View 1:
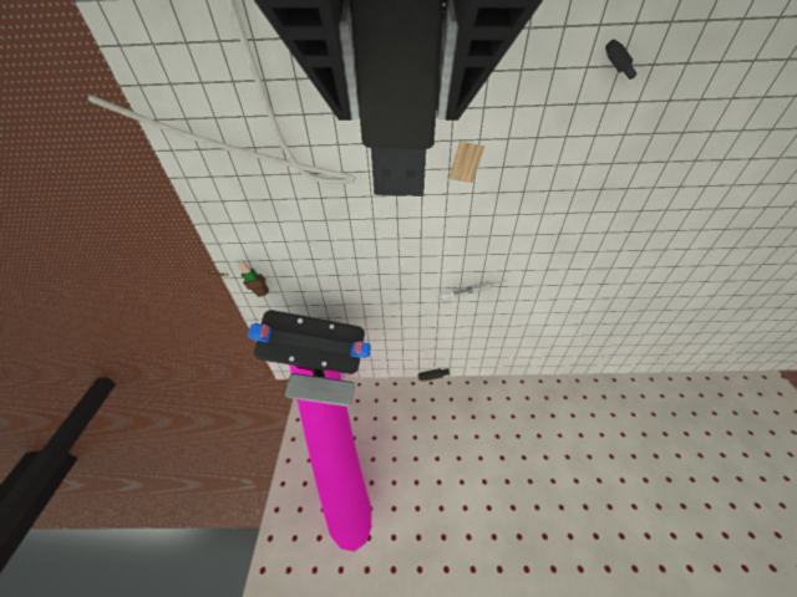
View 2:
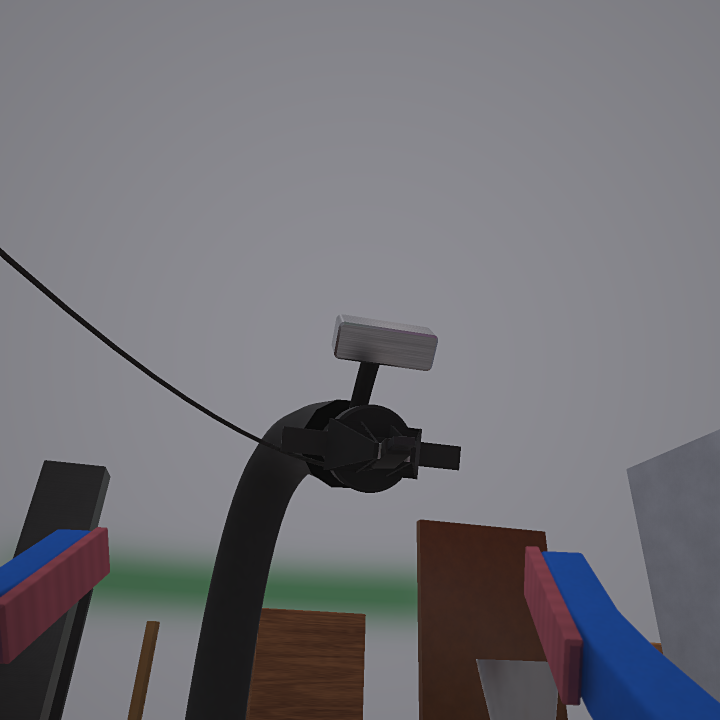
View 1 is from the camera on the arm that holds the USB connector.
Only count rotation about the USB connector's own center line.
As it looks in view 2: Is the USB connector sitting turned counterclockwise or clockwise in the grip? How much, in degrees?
5° counterclockwise
